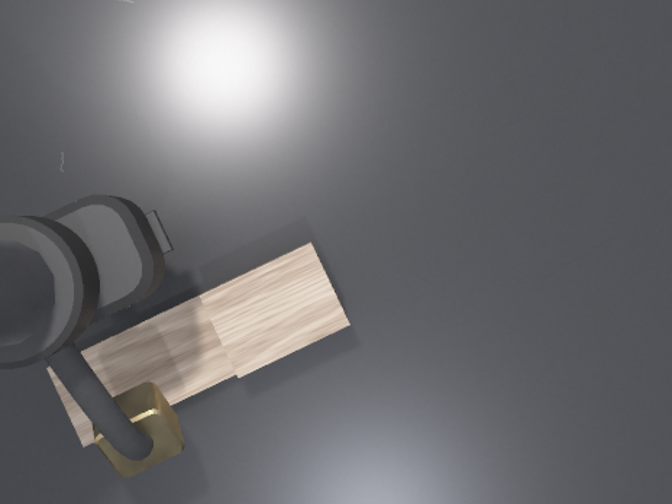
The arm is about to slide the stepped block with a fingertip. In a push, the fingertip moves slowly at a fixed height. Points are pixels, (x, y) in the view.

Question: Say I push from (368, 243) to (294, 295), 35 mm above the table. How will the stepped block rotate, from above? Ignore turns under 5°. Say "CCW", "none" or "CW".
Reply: none
